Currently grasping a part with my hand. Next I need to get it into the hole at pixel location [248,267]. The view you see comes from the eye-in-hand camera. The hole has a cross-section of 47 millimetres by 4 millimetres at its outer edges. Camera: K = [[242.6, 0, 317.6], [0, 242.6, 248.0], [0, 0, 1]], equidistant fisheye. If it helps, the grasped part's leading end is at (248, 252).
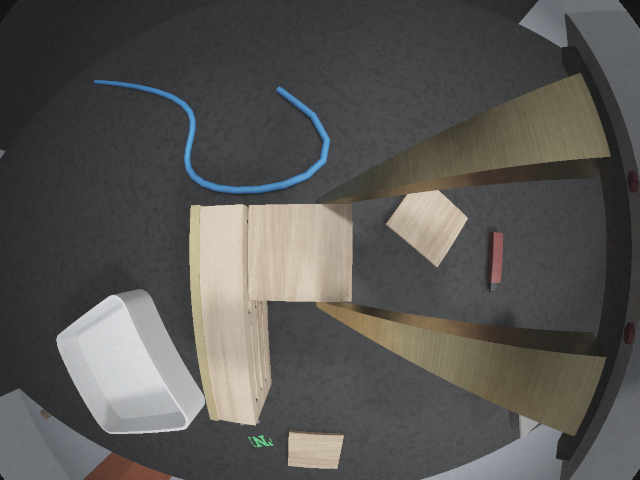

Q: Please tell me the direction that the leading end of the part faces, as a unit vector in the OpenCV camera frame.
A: [-1.00, 0.00, 0.02]
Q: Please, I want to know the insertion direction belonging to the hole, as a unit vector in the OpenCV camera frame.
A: [-1.00, 0.00, 0.02]
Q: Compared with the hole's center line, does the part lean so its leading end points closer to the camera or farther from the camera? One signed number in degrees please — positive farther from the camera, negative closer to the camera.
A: 0
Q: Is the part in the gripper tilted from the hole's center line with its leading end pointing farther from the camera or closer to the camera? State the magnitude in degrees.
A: 0°
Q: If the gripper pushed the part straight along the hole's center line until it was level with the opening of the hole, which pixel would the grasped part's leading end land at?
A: (245, 252)
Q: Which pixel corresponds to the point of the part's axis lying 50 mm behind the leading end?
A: (351, 253)
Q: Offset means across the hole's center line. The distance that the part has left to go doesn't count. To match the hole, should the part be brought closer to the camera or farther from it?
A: Farther
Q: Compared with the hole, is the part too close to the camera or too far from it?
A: Too close
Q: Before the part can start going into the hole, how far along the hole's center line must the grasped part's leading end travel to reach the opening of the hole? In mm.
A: 1.5 mm
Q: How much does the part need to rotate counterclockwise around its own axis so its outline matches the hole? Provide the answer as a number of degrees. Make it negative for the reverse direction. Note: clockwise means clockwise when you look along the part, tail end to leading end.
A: 0
